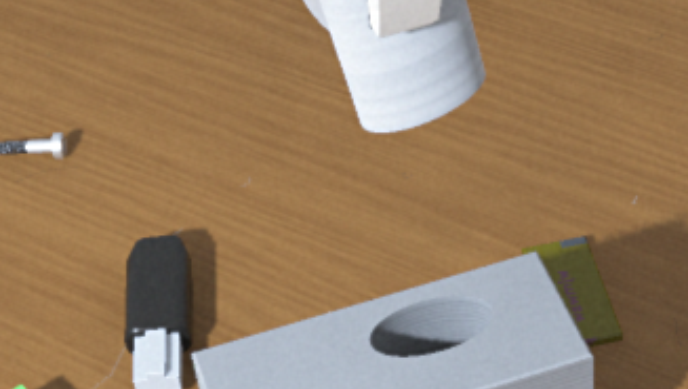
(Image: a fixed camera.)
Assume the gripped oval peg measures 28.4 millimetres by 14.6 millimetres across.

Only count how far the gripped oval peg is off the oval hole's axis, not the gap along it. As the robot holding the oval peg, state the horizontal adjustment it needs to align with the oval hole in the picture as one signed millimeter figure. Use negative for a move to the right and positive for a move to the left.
+2.5 mm
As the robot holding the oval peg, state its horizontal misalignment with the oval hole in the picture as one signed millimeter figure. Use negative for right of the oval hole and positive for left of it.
-2.5 mm
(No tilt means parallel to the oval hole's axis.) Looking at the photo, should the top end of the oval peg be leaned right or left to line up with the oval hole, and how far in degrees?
Right, 9°
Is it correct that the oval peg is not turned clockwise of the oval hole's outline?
Yes
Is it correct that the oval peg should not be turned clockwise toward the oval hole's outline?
No
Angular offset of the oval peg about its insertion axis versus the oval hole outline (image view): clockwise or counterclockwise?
counterclockwise
